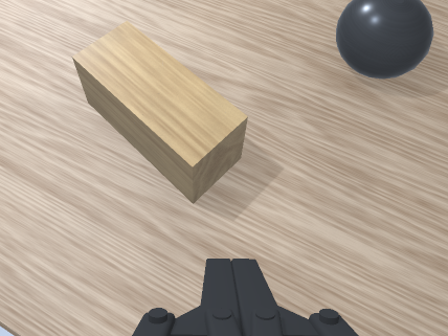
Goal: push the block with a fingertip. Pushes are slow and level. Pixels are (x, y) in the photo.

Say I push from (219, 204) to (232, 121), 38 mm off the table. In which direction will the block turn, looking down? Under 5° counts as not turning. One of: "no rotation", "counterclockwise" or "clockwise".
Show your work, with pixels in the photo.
In the photo, it goes mostly up.
The center of mass is at (158, 108). Projected to the push's height, it's at (157, 101).
The push's line passes right of the center of mass.
Pushing up, right of the center of mass, turns it counterclockwise.
Answer: counterclockwise
